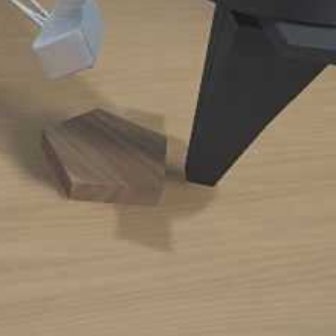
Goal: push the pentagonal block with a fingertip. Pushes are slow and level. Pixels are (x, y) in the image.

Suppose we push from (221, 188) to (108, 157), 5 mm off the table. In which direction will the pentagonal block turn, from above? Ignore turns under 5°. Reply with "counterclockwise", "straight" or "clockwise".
straight
